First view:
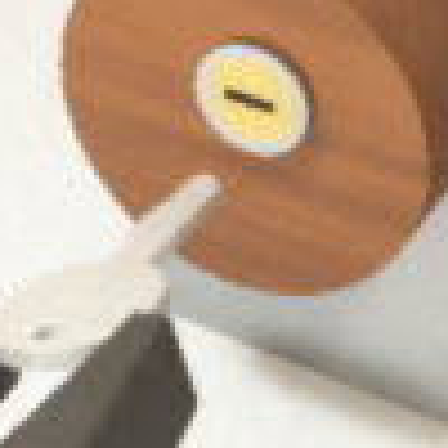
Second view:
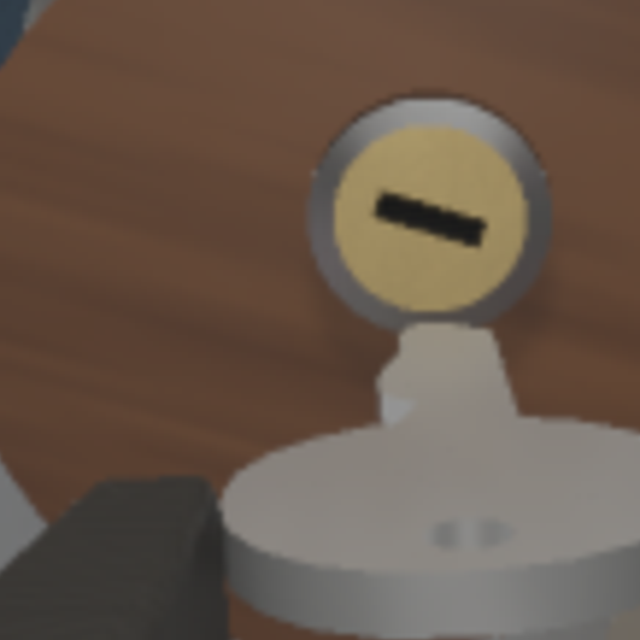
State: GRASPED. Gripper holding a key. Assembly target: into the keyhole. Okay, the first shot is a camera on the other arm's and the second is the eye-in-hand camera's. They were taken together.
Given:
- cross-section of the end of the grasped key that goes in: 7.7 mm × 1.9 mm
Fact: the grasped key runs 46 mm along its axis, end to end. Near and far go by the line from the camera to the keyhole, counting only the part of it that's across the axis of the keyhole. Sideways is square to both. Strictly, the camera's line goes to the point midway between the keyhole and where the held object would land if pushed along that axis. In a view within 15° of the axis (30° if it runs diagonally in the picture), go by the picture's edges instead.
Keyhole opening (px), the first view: (250, 100)
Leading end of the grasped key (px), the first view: (205, 181)
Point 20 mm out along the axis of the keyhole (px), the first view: (178, 175)
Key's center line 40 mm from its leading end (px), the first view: (57, 335)
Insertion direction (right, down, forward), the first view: [0.57, -0.57, 0.60]
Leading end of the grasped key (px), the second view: (429, 338)
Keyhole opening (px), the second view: (429, 219)
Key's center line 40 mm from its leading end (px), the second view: (468, 553)
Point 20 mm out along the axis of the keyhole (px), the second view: (426, 298)
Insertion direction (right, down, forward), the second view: [0.00, -0.23, 0.97]
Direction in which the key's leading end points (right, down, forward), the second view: [-0.06, -0.16, 0.98]
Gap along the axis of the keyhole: 14.8 mm
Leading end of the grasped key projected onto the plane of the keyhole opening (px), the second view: (431, 276)
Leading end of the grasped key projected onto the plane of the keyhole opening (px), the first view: (257, 126)

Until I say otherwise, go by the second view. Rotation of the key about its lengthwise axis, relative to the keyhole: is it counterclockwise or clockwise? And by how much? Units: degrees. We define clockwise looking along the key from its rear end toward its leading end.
Counterclockwise, 20°

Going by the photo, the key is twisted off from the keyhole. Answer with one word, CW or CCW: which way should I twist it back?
CW

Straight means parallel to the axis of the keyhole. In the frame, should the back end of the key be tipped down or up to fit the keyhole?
down

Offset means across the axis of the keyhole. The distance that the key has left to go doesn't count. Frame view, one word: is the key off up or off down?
down

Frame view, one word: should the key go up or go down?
up
